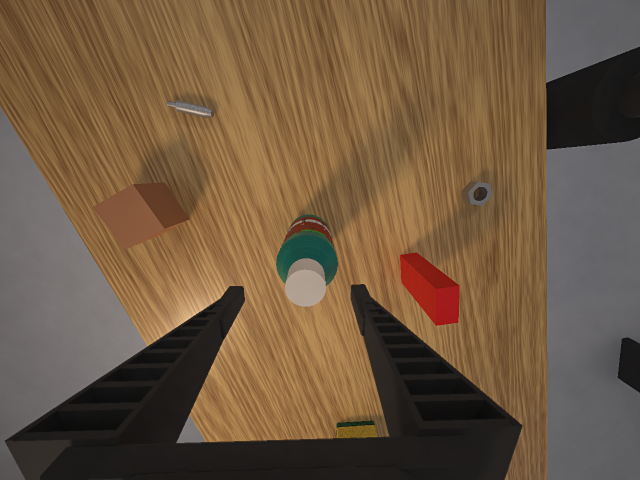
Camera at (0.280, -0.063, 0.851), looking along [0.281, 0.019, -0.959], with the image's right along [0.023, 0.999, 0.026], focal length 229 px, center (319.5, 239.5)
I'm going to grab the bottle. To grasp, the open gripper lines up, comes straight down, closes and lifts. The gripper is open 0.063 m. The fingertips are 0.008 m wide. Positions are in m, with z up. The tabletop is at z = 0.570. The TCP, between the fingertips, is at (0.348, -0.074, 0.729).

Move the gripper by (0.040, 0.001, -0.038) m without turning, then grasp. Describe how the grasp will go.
The fingers miss it, and close on air.

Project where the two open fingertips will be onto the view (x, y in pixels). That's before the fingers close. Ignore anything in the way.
(265, 313) and (343, 312)

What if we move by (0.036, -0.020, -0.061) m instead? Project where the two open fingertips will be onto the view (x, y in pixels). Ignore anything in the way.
(246, 296) and (317, 295)

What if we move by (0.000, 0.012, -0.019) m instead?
(270, 278) and (363, 277)

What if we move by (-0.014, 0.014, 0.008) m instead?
(262, 278) and (378, 276)

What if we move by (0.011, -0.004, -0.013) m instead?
(246, 298) and (341, 297)

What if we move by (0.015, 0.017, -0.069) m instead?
(287, 269) and (357, 268)

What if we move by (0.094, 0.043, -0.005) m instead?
(320, 402) and (405, 400)

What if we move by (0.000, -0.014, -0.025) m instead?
(234, 276) and (324, 274)

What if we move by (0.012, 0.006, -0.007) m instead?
(259, 305) and (358, 303)
